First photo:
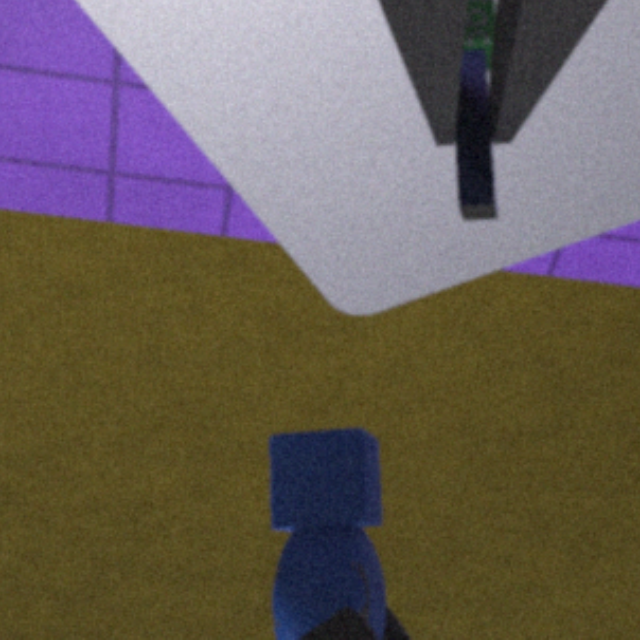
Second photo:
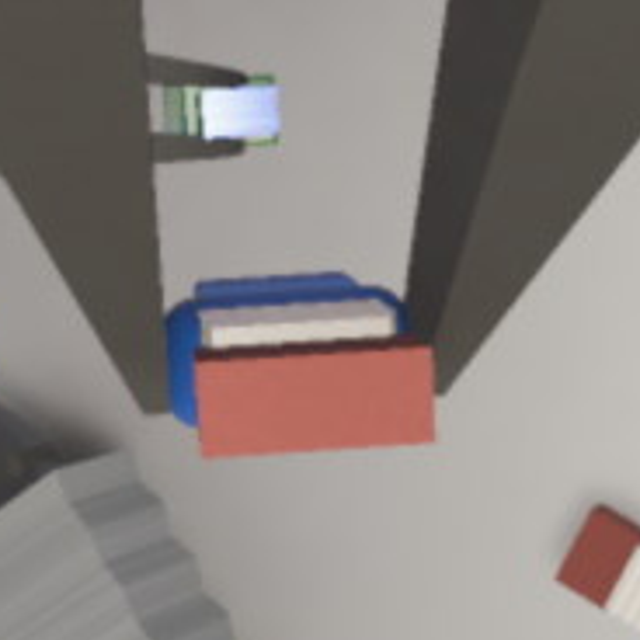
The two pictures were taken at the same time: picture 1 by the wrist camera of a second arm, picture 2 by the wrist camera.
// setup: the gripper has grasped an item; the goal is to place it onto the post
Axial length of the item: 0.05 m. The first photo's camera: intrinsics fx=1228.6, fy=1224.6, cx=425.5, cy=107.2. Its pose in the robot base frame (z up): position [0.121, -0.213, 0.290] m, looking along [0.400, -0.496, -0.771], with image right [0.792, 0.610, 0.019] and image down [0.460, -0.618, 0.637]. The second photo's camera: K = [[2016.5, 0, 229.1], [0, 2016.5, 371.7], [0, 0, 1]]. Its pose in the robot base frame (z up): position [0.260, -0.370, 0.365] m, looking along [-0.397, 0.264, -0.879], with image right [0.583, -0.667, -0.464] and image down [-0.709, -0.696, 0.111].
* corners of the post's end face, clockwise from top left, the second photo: (202, 91), (275, 87), (278, 132), (205, 136)
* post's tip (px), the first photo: (478, 212)
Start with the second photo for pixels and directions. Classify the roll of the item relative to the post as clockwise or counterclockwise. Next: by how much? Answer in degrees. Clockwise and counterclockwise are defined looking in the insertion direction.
0 deg
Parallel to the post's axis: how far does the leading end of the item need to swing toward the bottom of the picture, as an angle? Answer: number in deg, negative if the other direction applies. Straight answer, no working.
-1
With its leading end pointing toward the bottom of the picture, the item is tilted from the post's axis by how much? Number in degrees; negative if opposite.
+1
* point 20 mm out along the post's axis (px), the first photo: (488, 369)
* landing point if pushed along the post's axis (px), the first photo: (321, 224)
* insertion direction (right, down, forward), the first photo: [-0.05, -0.94, 0.34]
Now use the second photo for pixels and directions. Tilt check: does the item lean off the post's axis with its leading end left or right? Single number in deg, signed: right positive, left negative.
+1
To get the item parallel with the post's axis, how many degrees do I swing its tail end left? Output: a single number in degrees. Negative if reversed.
-1
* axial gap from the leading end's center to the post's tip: 2.69 cm
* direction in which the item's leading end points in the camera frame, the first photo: [-0.07, -0.93, 0.36]
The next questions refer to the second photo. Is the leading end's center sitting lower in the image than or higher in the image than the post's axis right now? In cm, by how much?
lower, 2.06 cm
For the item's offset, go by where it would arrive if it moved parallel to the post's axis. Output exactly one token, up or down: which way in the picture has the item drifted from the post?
down
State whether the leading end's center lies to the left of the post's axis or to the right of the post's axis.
right
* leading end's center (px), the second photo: (274, 336)
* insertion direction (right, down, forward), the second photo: [-0.06, -0.13, 0.99]
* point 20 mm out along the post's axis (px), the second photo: (253, 111)
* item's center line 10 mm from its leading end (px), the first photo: (328, 521)
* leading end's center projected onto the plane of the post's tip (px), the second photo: (254, 308)
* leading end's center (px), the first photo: (325, 436)
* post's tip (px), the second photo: (240, 112)
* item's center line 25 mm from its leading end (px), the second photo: (291, 364)
